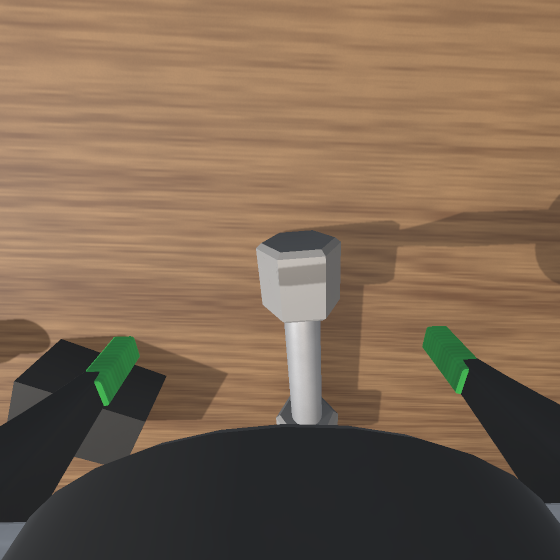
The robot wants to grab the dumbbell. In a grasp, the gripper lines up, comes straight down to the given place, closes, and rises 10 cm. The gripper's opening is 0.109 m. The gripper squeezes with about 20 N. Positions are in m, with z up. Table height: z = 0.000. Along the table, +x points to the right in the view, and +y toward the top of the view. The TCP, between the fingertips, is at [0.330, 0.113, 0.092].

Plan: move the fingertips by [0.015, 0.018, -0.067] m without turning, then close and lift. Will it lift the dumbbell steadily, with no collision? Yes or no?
No

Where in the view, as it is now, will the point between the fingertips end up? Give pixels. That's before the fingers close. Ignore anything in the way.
[305, 241]

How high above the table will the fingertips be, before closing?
0.025 m

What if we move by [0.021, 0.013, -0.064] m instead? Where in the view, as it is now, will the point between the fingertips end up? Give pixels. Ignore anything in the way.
[314, 252]

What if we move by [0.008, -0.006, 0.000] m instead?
[300, 353]

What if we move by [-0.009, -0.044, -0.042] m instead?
[263, 357]

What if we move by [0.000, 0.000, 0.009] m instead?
[281, 358]
